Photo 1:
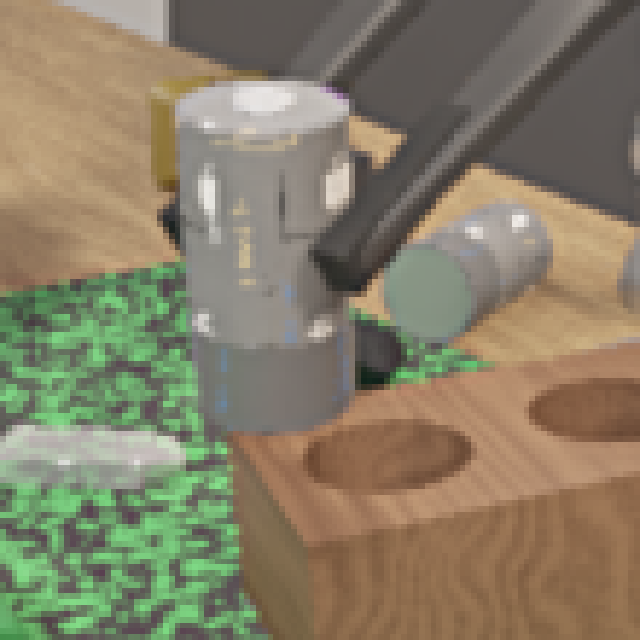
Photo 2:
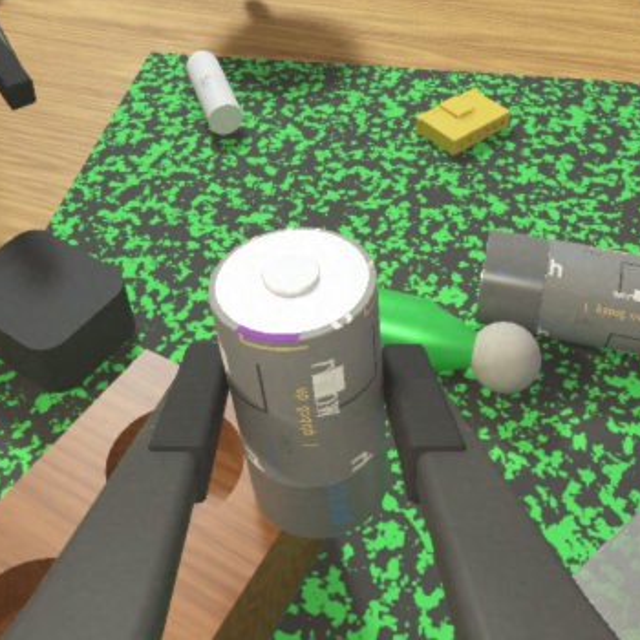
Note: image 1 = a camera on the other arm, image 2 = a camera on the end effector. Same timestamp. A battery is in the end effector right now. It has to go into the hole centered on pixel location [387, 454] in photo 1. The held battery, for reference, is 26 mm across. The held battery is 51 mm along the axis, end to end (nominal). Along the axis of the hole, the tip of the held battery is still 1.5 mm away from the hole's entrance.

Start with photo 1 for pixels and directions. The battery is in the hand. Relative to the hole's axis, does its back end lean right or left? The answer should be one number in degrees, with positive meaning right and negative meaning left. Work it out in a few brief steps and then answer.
Leading end at (275,397)
50 mm back along its center line: (262,105)
If it were straight, that would be at (245,96)
The difference has a component of 17.2 px right
At about 6.67 px/mm, that's 17.2 / 6.67 = 2.6 mm
Its back end leans asin(2.6 / 50) = 3° that way, so its leading end points left
Answer: 3
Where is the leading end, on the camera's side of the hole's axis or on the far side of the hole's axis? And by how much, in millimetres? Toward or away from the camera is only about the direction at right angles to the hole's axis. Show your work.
Photo 1: leading end at (275,397), hole at (387,454)
Photo 2: leading end at (320,476), hole at (175,460)
Let g be the gap along the axis, d the offset away from photo 1's camera, and s the offset to the right in photo 1
s ≈ -16.9 mm
In photo 1 it looks 10.7 mm out along the axis: 0.91 g + 0.42 d + 0.02 s = 10.7
In photo 2 it looks -8.6 mm out along the axis: 0.57 g - 0.71 d - 0.41 s = -8.6
Solving: g = 1.5 mm, d = 23.1 mm
Answer: far side, 23.1 mm
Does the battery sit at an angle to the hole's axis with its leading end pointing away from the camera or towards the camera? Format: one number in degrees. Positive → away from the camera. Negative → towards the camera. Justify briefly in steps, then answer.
If it were straight, the battery would be seen about 68° from end-on
It's seen about 62° from end-on
Its back end leans 68 - 62 = 6° towards the camera, so its leading end points away from the camera
Answer: 6
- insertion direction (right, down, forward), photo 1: [0.03, 0.92, 0.40]
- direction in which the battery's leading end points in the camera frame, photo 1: [-0.04, 0.88, 0.48]
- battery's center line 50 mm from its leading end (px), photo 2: (291,277)
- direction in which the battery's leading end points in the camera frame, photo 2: [0.10, 0.81, 0.58]
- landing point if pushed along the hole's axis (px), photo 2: (320,480)
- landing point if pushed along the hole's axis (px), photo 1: (276,406)
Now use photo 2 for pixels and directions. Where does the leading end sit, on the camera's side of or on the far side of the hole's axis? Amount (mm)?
camera's side, 7.5 mm
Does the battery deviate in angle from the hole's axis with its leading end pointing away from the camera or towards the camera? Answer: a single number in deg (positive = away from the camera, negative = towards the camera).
-3
